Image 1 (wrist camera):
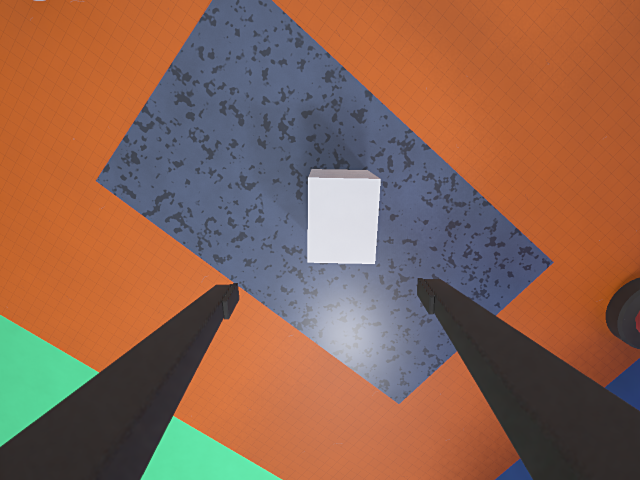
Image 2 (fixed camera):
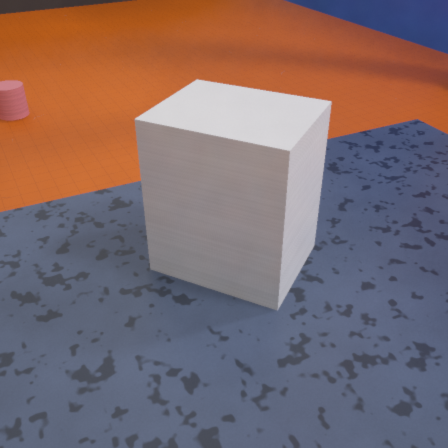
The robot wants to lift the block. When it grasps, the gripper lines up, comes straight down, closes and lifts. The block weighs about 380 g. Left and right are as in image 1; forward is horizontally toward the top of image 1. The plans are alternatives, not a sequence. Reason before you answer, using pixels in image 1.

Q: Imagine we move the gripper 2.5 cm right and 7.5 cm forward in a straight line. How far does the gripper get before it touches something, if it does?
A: Path of the gripper's tip: [327, 288] to [400, 93]
Height above the table: 25.5 cm to 25.5 cm
Nothing is in the way.
Answer: All the way

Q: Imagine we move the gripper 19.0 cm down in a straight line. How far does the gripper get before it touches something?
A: Path of the gripper's tip: [327, 288] to [325, 205]
Height above the table: 25.5 cm to 6.4 cm
After 16.5 cm, a finger hits the block at [369, 213].
Answer: About 16.5 cm

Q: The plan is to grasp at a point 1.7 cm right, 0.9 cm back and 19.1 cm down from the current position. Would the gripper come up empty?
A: Open fingertips: [304, 215] and [381, 213]
Their height above the table: 6.4 cm
Way in: clear.
The fingers overlap it by 2.6 cm from their tips.
Width at the pads: 6.1 cm
Once gripped, the pads press on it head-on.
Weight: about 380 g
Center of mass: [340, 212], 0.1 cm horizontally from the middle of where it's gripped
The pads can hold that.
Answer: No.
